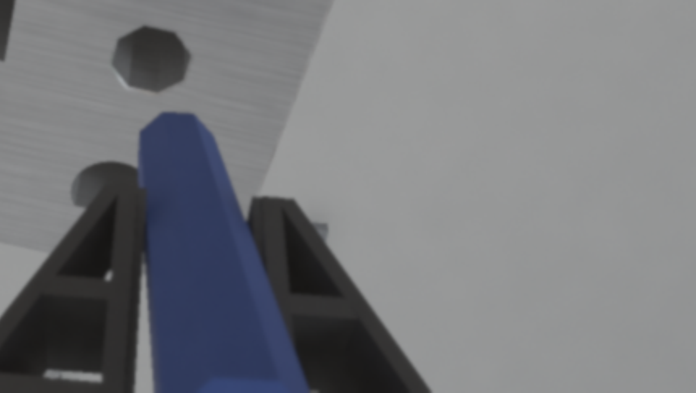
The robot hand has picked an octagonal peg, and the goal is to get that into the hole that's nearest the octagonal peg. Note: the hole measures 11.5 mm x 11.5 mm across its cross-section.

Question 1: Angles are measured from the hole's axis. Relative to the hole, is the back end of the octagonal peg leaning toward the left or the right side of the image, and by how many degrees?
Toward the right side, 4 degrees

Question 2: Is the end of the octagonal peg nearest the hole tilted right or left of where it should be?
left

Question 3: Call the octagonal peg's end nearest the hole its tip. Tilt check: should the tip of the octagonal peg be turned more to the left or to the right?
right

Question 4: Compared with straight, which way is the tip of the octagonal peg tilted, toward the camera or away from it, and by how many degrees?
Away from the camera, 21°

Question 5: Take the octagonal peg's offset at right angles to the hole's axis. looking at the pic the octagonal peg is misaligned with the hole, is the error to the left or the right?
to the right

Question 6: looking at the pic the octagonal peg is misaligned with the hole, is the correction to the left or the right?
to the left
